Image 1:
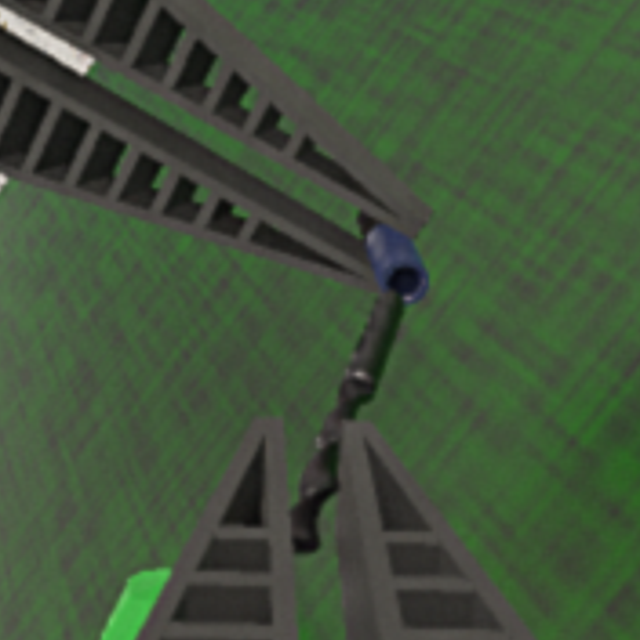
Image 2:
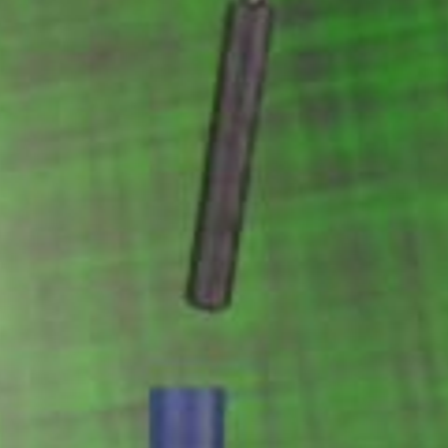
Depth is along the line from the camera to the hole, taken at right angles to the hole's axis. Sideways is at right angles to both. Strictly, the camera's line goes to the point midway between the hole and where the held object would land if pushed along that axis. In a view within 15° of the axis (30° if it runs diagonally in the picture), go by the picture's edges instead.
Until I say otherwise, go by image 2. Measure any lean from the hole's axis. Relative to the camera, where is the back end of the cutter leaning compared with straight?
Toward the camera
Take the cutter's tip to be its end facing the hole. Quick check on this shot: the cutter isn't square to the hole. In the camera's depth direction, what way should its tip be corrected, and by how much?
Toward the camera, 14.1°
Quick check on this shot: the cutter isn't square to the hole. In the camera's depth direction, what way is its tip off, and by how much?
Away from the camera, 14.1°
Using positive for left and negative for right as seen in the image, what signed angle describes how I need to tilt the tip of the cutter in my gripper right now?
-7.5°
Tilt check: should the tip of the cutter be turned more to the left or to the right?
right
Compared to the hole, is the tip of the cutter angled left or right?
Left.
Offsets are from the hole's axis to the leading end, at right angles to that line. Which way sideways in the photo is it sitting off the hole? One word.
right
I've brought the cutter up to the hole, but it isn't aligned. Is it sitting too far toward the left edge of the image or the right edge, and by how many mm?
The right edge, 2 mm
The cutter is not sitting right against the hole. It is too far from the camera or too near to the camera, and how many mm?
Too near to the camera, by 3 mm.
